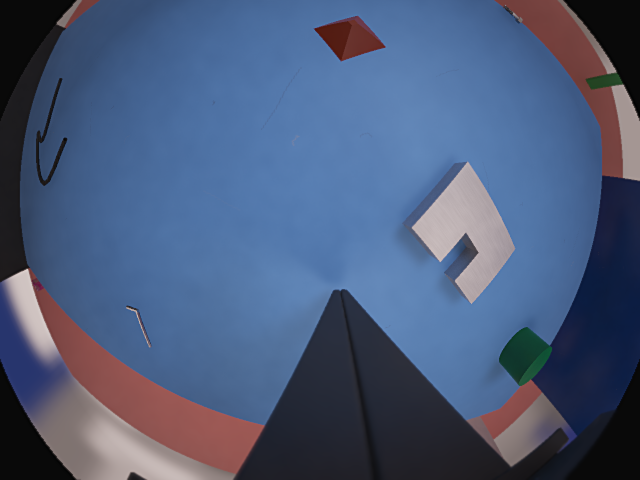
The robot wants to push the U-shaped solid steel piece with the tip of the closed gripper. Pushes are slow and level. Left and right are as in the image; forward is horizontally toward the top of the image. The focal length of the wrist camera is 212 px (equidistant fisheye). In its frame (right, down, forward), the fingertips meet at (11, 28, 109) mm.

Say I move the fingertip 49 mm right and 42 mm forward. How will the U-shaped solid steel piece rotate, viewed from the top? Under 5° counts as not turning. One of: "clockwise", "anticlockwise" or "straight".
clockwise

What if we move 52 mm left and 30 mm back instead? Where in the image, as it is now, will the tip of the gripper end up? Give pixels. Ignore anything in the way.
(251, 333)

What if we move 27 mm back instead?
(338, 332)

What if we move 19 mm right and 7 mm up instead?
(376, 297)
